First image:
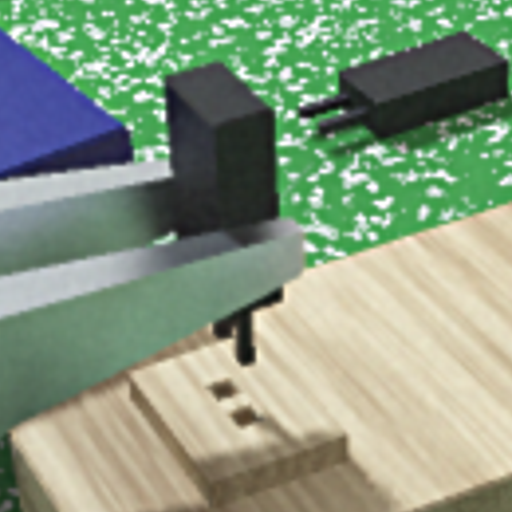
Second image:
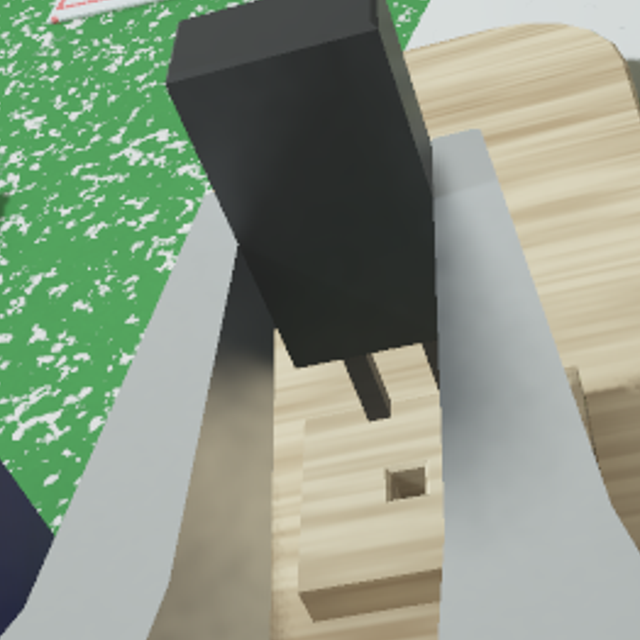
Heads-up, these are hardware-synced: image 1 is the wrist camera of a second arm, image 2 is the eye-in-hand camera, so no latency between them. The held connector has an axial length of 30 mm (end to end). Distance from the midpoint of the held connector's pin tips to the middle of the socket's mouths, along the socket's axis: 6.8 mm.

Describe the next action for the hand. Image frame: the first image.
It's lined up and straight, so guide it straight in.
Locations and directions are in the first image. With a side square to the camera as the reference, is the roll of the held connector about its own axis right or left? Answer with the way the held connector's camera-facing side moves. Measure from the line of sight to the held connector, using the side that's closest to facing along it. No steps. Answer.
Right
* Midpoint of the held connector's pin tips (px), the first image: (234, 348)
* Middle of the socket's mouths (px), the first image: (234, 402)
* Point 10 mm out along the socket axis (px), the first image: (229, 324)
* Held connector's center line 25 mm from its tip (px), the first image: (220, 133)
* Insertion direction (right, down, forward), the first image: [0.10, 0.81, 0.58]
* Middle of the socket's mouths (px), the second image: (443, 474)
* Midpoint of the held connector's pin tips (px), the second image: (417, 403)
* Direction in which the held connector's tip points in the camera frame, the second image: [0.30, 0.74, 0.61]
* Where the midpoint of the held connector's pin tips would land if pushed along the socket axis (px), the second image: (442, 470)
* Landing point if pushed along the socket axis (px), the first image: (238, 401)
